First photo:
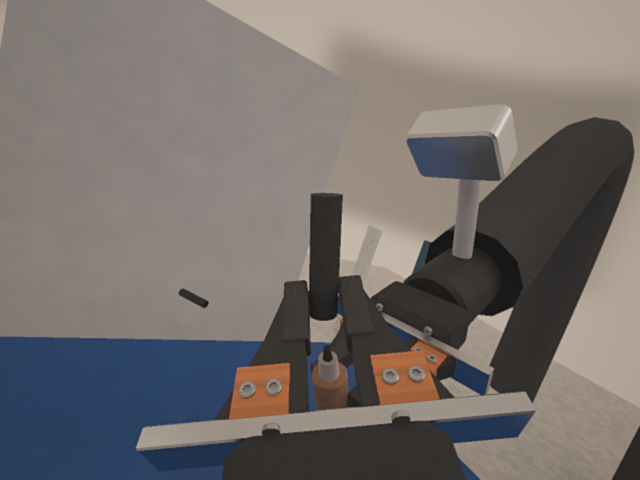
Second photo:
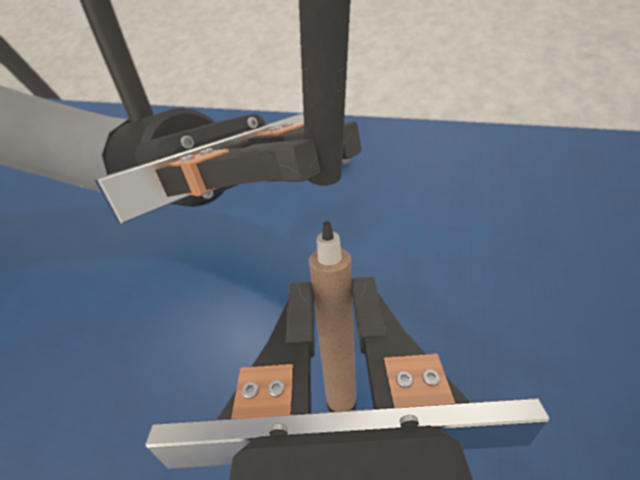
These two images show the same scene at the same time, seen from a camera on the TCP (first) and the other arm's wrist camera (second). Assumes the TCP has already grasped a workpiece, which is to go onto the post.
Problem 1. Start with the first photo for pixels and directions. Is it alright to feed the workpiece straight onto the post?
Not yet. Swing the workpiece's tail end 6.7° left and 11.6° closer to the camera, pivoting on its leading end. Then push it straight on.
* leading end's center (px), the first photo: (322, 314)
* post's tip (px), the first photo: (326, 347)
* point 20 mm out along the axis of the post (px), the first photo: (323, 312)
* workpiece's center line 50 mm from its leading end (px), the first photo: (326, 198)
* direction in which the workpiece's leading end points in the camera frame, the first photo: [-0.03, 0.97, 0.25]
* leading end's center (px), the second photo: (323, 175)
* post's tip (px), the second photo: (326, 223)
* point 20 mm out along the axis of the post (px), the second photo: (322, 174)
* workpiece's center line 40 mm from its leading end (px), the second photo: (324, 49)
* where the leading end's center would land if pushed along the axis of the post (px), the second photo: (327, 222)
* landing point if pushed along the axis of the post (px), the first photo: (326, 347)
